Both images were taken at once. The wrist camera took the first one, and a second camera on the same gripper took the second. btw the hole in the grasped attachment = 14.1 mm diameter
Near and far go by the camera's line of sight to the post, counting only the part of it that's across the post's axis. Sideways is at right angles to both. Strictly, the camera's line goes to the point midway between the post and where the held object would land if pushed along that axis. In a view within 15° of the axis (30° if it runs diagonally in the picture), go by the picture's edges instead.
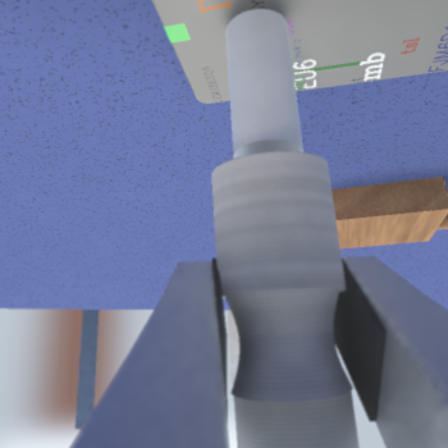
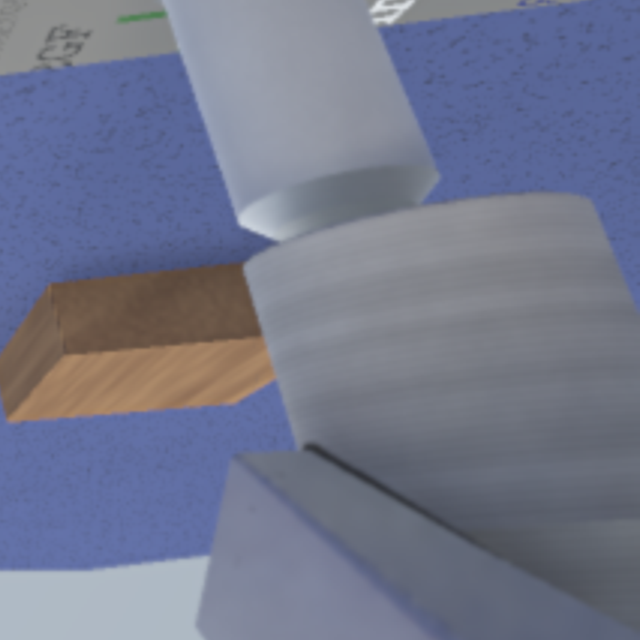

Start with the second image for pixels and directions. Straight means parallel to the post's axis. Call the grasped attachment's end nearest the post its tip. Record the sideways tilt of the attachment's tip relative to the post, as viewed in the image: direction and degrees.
Right, 1.9°

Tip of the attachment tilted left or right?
Right

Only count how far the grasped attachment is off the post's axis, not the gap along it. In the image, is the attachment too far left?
No

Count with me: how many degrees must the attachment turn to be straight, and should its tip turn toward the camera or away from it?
3.8 degrees, away from the camera.

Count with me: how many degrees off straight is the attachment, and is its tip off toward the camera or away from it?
3.8 degrees, toward the camera.

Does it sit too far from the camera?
No.

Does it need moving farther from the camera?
Yes.
